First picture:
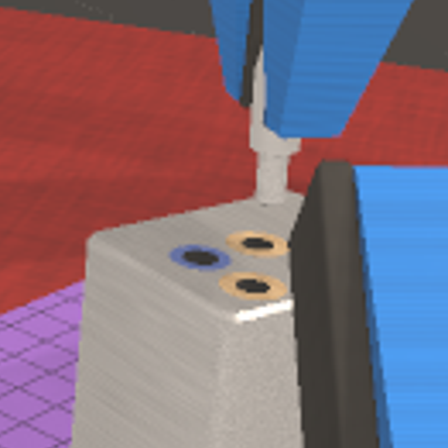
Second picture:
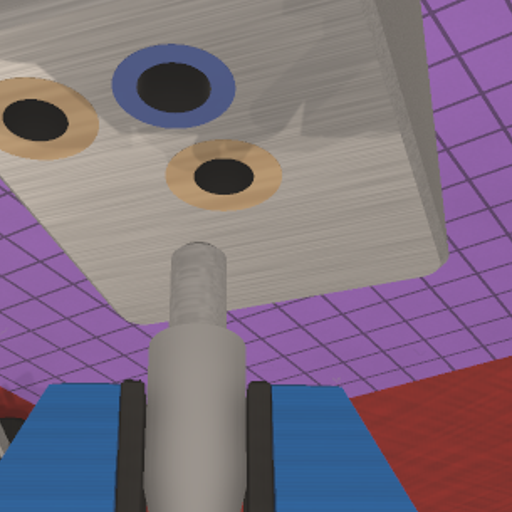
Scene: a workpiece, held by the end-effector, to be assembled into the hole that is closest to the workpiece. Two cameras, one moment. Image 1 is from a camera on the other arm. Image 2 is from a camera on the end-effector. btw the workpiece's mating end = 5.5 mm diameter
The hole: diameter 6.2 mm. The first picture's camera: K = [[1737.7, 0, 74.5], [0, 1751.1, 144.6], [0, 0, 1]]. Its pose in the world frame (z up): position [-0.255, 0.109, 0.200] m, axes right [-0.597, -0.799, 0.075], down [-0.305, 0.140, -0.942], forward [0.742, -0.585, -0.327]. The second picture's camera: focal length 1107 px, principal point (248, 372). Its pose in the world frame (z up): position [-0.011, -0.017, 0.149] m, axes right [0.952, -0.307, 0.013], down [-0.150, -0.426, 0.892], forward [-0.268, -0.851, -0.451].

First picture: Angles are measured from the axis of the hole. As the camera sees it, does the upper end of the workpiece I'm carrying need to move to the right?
Yes

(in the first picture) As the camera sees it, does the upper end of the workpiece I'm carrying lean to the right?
No

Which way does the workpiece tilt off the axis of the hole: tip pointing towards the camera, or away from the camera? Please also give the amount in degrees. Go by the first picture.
1 degree away

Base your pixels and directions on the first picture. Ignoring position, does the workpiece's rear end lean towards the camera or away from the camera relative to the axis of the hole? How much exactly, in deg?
1 degree towards

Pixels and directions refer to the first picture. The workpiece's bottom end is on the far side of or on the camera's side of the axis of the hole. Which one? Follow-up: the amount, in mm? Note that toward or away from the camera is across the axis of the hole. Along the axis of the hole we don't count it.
2 mm to the camera's side
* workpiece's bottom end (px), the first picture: (269, 203)
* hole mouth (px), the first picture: (257, 244)
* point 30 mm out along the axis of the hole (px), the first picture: (275, 89)
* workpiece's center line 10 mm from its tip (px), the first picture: (273, 151)
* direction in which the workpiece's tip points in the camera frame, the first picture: [-0.04, 0.94, 0.35]
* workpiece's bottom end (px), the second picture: (199, 253)
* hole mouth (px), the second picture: (223, 176)
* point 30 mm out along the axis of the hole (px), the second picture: (224, 446)
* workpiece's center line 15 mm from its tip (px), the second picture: (196, 386)
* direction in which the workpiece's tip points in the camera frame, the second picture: [-0.01, -0.87, 0.49]
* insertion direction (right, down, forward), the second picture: [-0.01, -0.89, 0.45]
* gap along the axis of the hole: 9 mm
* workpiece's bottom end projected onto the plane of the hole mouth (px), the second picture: (199, 178)
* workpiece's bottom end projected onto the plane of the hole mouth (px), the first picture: (264, 249)

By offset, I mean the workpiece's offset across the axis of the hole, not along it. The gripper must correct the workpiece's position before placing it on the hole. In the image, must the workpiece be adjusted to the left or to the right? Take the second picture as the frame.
To the right

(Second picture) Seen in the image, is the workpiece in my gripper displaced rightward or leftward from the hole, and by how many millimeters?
Leftward, 2 mm
